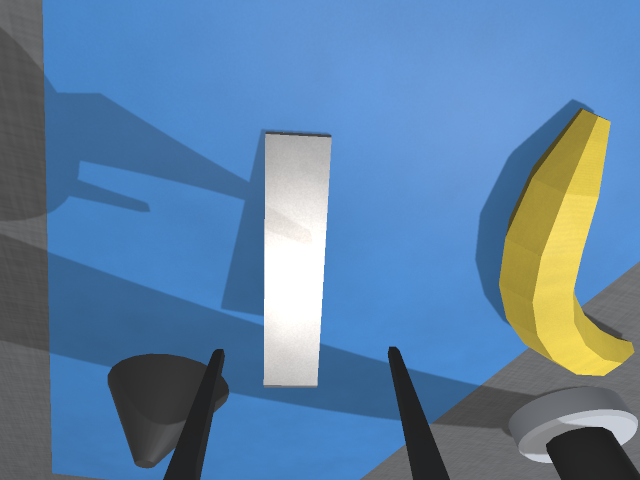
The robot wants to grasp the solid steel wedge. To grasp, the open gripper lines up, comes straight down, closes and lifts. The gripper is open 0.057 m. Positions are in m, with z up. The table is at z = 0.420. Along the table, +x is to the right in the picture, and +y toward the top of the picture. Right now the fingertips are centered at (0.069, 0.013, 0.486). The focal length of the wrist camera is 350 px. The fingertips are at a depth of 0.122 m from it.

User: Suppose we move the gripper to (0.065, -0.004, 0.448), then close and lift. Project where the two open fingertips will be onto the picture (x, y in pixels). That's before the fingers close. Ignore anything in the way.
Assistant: (236, 304) and (359, 303)

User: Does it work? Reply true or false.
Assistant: true
